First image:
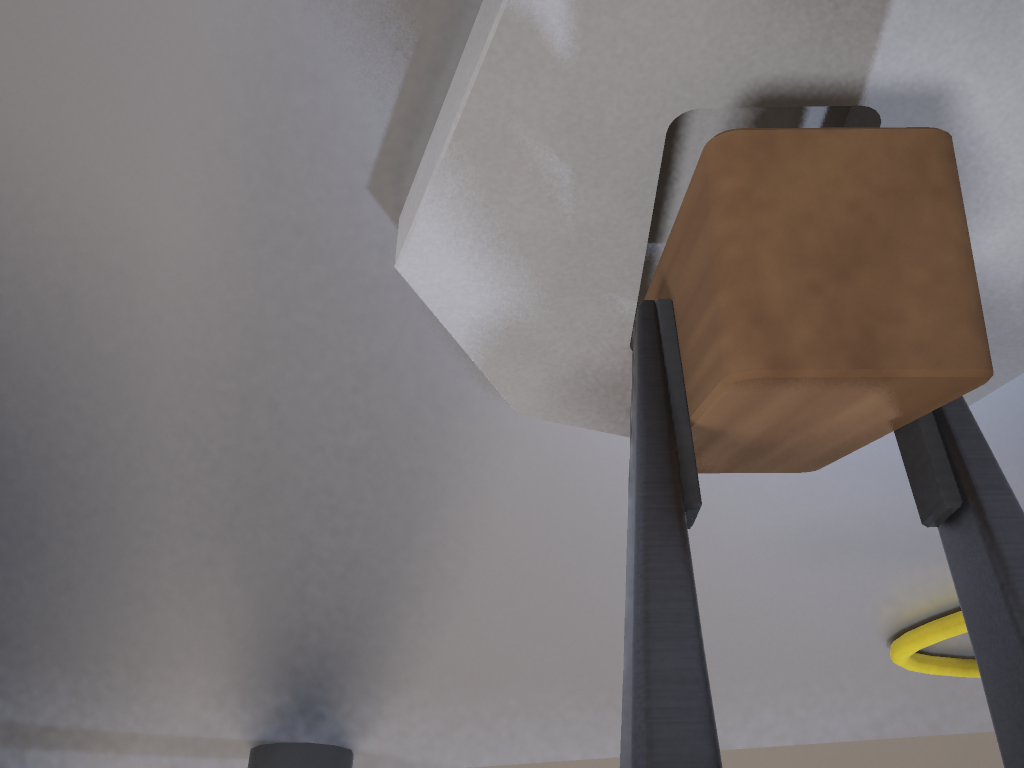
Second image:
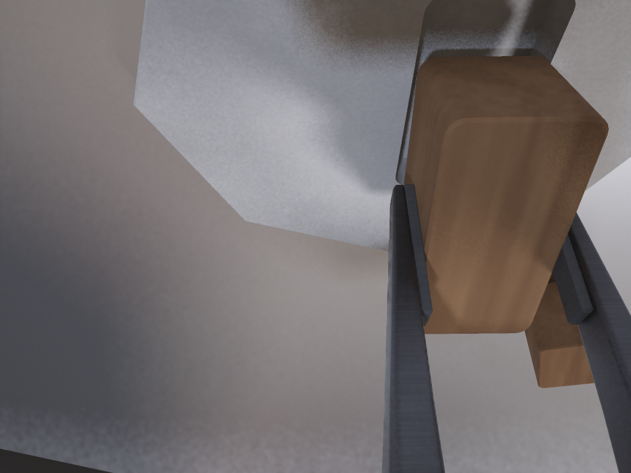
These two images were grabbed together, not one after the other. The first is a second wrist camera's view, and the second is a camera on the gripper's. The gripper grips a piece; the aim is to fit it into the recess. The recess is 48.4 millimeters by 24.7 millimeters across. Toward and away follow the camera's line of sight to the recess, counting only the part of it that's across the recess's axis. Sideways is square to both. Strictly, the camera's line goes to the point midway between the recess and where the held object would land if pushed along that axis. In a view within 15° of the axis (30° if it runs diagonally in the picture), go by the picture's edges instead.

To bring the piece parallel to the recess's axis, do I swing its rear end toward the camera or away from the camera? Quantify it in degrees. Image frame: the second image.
away, 16°

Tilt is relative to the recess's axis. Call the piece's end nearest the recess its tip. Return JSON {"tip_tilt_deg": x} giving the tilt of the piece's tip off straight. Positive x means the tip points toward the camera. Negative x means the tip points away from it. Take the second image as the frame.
{"tip_tilt_deg": -16}

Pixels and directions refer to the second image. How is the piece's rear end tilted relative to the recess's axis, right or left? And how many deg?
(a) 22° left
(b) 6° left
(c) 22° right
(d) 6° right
d

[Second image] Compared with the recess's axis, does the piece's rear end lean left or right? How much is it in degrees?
right, 6°

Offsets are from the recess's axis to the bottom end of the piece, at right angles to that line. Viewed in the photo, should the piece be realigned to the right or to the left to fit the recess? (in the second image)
Right

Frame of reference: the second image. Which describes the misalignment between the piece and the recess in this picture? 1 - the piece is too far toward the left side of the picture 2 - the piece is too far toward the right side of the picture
1

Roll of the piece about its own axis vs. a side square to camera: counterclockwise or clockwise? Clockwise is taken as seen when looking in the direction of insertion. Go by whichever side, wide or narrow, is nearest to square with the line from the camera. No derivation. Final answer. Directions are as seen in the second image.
clockwise

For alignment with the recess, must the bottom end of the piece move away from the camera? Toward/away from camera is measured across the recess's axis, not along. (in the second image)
no

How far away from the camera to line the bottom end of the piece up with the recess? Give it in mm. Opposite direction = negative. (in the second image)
-9.5

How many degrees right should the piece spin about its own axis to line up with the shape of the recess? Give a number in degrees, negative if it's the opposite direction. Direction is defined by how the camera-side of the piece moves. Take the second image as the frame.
-1
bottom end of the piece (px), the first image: (763, 238)
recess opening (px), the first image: (735, 253)
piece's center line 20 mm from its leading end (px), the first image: (779, 396)
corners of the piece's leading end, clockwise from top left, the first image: (714, 128), (954, 126), (795, 308), (642, 309)
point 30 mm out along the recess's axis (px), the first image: (774, 444)
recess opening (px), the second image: (469, 108)
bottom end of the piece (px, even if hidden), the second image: (462, 168)
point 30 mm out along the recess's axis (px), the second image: (500, 232)
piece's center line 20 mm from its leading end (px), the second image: (487, 228)
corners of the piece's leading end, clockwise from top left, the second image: (421, 59), (548, 57), (492, 251), (397, 252)
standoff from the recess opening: 7.0 mm
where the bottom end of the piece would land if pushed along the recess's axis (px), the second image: (456, 144)
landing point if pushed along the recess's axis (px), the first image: (754, 198)
